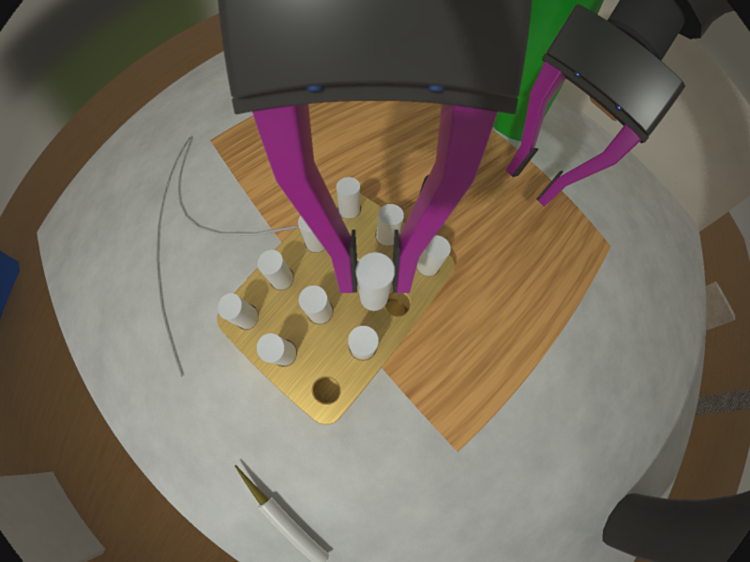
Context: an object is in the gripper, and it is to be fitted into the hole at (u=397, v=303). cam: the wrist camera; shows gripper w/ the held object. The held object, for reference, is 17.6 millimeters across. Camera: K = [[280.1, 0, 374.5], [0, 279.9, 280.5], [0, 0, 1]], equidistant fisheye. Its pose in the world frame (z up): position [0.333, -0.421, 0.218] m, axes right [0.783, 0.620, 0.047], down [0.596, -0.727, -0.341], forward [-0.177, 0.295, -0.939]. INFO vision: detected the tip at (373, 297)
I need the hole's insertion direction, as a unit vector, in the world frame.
[0.00, 0.00, -1.00]

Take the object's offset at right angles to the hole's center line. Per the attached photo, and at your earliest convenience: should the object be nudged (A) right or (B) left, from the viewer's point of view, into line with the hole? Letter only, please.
A

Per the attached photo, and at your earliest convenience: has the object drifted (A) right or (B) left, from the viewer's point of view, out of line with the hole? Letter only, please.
B

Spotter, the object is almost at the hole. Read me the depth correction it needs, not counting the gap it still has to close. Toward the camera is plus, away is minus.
-7.1 mm

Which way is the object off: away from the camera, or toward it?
toward

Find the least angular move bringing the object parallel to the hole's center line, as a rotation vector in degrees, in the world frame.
[-4, -1, 0]

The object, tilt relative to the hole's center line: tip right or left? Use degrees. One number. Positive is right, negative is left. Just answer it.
+1

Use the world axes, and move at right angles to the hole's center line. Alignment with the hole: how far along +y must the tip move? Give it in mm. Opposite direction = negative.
+12.5

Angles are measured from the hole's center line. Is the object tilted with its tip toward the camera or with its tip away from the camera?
It's tilted 4° with its tip away from the camera.
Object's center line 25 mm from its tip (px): (374, 287)
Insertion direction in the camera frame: [-0.05, 0.34, 0.94]
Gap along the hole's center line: 20.3 mm
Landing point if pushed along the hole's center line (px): (372, 305)
